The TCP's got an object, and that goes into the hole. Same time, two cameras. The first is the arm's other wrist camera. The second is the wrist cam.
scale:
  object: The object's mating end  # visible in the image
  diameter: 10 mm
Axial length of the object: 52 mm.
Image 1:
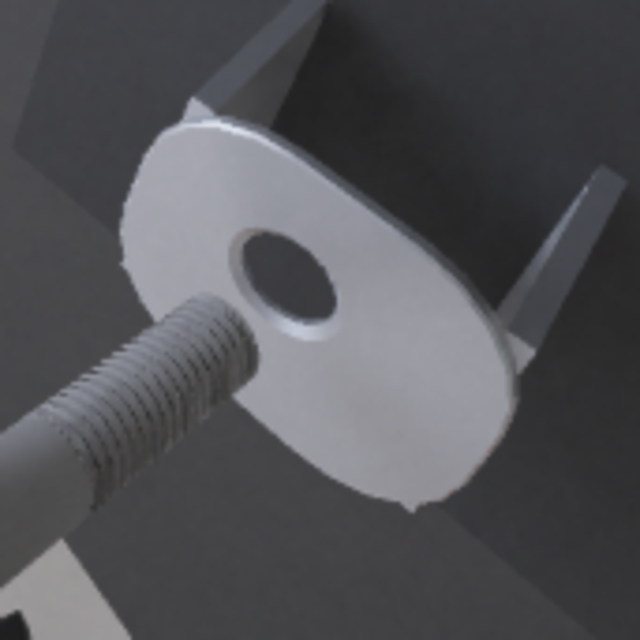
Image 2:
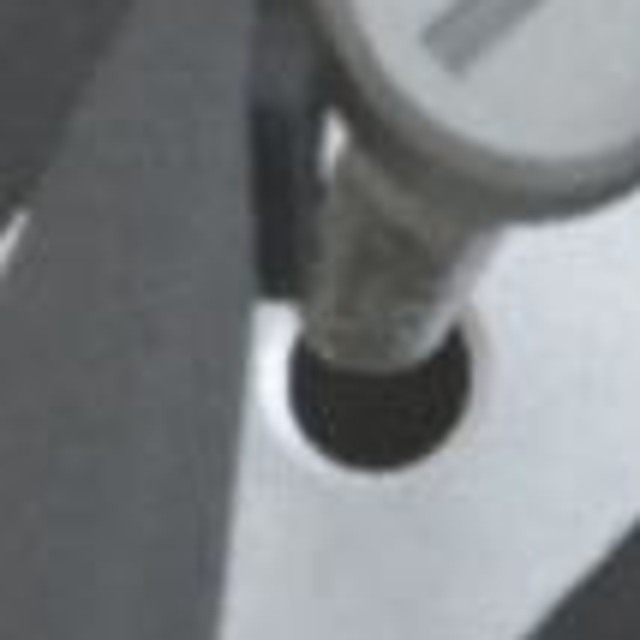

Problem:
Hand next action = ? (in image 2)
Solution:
Tilt the object's tail end 11.0 degrees left, pivoting on its tip. Shift the object 2.3 mm down in the image. Then slide it straight in.
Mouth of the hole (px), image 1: x=284, y=283
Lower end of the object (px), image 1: x=221, y=337
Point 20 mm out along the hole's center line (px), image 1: x=188, y=404
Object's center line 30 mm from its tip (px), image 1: x=31, y=485
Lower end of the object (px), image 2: x=371, y=288
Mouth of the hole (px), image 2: x=377, y=371
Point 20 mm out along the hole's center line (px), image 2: x=359, y=280
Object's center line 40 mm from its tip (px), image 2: x=493, y=58
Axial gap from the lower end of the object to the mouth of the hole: 9.8 mm
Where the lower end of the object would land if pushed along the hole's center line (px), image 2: x=379, y=331
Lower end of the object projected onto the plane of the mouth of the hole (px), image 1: x=266, y=282

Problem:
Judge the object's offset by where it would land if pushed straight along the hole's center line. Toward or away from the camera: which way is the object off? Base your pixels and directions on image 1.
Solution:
Away from the camera

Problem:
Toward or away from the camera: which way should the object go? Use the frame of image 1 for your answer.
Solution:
Toward the camera
